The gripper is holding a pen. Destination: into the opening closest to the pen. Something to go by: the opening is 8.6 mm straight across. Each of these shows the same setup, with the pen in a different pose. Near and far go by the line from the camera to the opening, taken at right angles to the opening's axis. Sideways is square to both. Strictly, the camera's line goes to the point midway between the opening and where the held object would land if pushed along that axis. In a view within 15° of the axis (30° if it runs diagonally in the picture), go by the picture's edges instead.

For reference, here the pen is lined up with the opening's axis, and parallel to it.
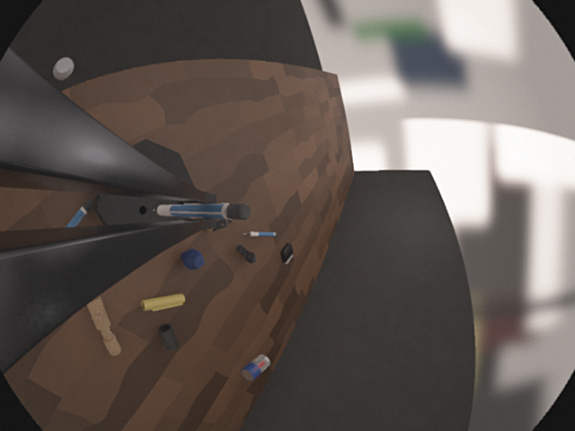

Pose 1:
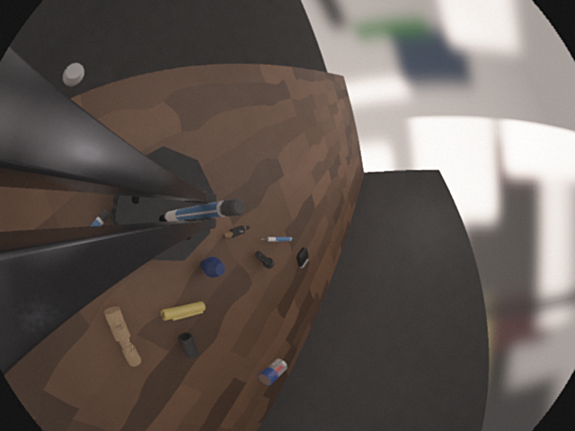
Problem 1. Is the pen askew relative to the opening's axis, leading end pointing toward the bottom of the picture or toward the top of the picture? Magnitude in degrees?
Down, 3°
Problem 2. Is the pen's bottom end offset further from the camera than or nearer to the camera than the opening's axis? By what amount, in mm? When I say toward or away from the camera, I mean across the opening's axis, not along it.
Nearer, 4.2 mm
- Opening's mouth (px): (162, 219)
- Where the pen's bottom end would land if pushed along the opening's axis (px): (159, 217)

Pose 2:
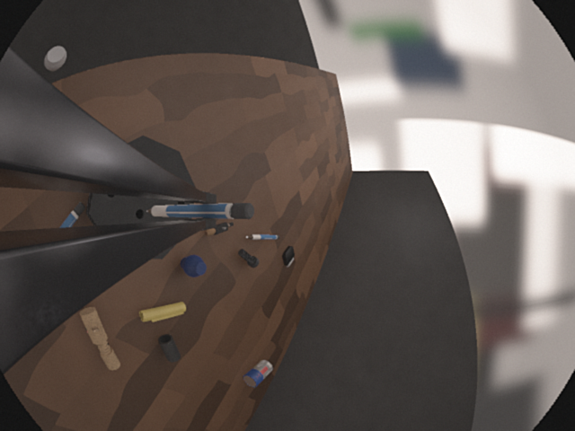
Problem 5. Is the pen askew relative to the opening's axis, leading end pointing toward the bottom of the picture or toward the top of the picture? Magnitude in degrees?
Down, 1°
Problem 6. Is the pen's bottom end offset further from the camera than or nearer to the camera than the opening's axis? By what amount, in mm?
Further, 2.1 mm
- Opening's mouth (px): (139, 214)
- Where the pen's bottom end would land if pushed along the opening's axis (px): (142, 211)

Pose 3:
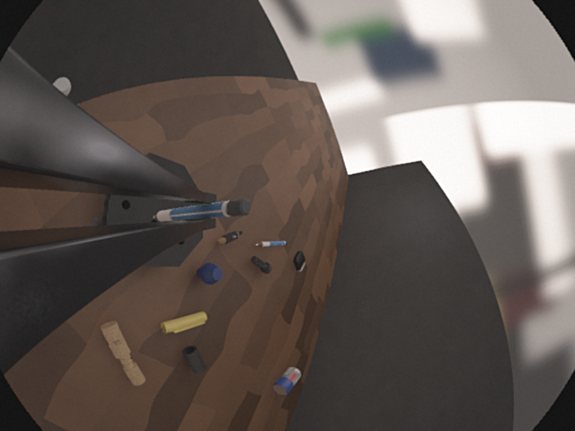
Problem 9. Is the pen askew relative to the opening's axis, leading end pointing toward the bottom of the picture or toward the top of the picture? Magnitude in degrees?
Up, 6°
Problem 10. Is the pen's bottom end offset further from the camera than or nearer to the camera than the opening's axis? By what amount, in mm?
Nearer, 5.1 mm
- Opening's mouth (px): (154, 224)
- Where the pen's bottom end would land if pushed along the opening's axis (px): (148, 219)

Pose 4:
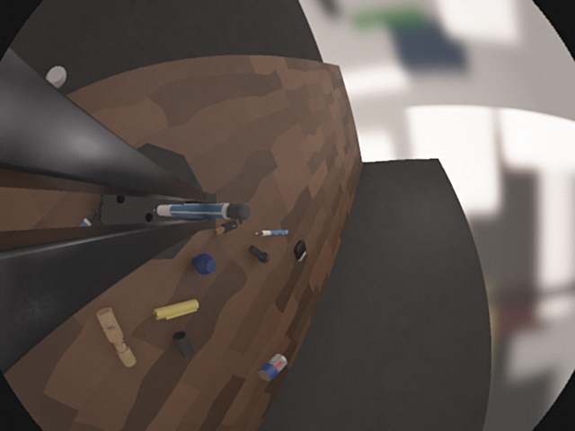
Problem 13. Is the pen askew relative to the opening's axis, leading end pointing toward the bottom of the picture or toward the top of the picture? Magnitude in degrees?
Up, 2°
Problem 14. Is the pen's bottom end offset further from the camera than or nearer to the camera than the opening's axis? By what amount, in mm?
Nearer, 1.0 mm
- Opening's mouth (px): (149, 217)
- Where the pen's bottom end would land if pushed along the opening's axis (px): (148, 210)

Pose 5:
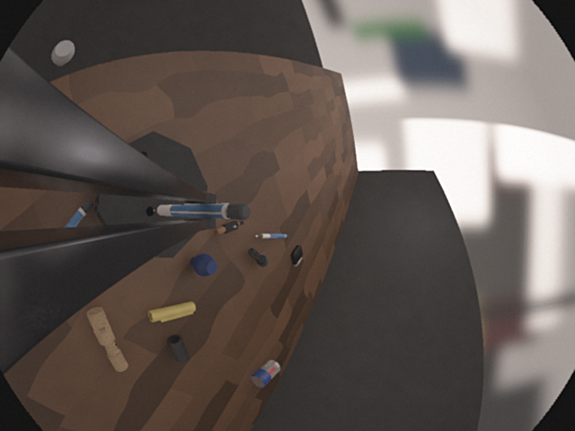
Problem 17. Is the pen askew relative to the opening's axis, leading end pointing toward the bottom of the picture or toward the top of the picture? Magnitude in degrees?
0°
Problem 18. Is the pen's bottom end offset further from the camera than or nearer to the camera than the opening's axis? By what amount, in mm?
Further, 3.6 mm
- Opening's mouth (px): (150, 211)
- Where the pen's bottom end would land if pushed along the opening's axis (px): (154, 210)

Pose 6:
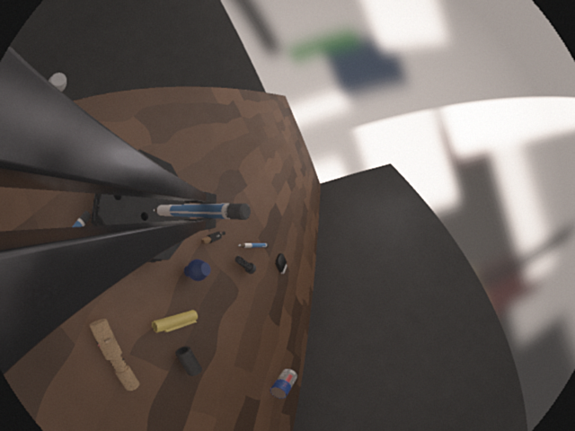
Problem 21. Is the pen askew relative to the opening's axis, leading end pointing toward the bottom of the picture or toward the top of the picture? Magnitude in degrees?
Up, 11°
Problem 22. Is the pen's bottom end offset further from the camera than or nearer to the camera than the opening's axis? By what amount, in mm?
Nearer, 1.8 mm
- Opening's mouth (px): (144, 216)
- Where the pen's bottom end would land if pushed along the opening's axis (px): (142, 216)

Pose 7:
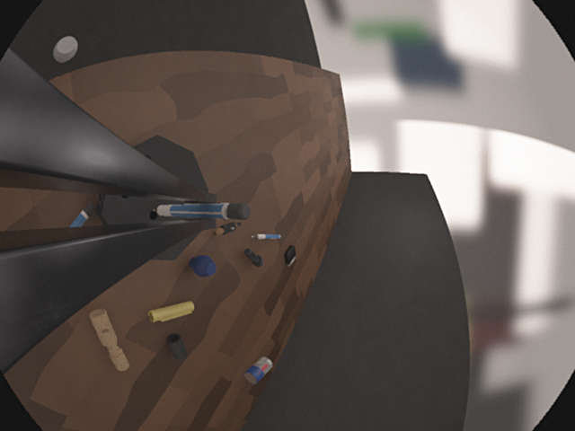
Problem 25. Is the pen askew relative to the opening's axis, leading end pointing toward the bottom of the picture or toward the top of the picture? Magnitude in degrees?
Down, 2°
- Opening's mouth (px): (153, 215)
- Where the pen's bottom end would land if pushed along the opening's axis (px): (153, 210)
